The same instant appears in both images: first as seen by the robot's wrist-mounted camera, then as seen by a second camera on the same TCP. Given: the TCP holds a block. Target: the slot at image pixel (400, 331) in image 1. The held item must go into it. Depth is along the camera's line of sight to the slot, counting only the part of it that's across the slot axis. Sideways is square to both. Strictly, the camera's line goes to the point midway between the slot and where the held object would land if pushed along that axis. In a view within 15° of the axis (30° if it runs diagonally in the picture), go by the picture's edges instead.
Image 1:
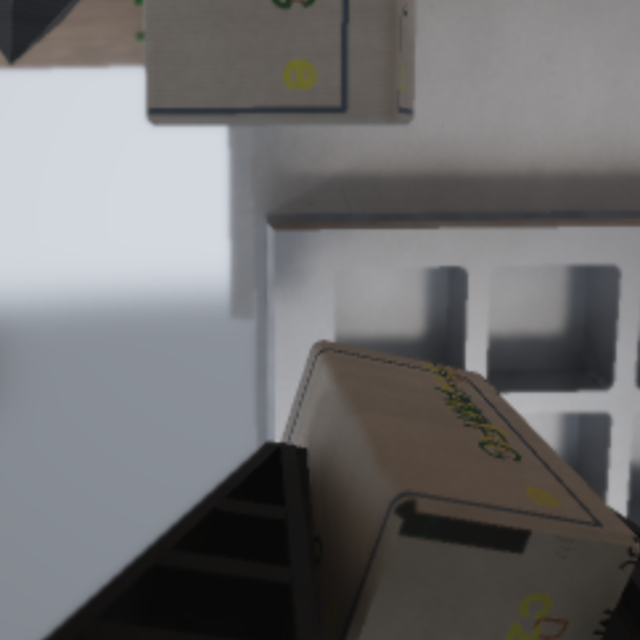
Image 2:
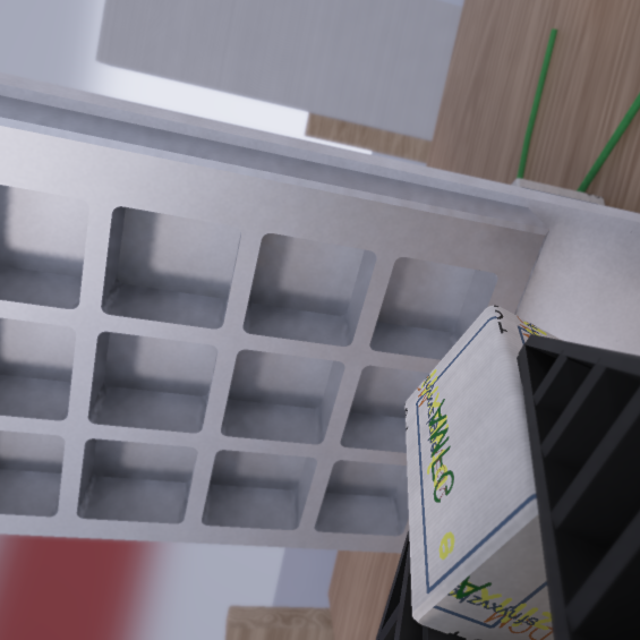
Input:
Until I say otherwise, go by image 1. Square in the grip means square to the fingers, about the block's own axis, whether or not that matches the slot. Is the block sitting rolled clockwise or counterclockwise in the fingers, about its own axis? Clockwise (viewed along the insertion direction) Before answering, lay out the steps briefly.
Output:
Across its leading end, its midline runs from (290,422) to (450,452)
Square in the fingers, that would run from (287,431) to (452,444)
So it's rolled about 6° clockwise
So: Clockwise
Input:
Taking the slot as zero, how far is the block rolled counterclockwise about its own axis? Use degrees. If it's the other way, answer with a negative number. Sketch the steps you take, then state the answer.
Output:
Across its leading end, its midline runs from (290,422) to (450,452)
Matched to the slot, that would run from (286,444) to (455,430)
So it's rolled about 16° clockwise
So: -16
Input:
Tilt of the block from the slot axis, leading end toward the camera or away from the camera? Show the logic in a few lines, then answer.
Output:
If it were straight, the block would be seen about 26° from end-on
It's seen about 35° from end-on
Its rear end leans 35 - 26 = 9° away from the camera, so its leading end points toward the camera
So: Toward
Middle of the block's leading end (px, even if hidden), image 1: (372,437)
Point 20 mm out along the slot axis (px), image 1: (428,368)
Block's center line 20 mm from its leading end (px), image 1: (431,545)
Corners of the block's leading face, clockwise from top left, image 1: (316,341), (479,376), (422,524), (265,499)
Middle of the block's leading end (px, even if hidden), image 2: (506,385)
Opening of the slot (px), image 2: (433,312)
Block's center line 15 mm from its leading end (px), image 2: (526,468)
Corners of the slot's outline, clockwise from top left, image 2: (396,255), (499,274), (466,363), (367,350)
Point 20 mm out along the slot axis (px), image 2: (457,368)
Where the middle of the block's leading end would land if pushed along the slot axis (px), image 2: (442,262)
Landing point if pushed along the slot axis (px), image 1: (333,342)
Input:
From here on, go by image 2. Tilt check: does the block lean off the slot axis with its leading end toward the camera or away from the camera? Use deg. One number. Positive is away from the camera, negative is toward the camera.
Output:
-1
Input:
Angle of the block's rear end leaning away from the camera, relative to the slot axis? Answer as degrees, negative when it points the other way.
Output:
+1
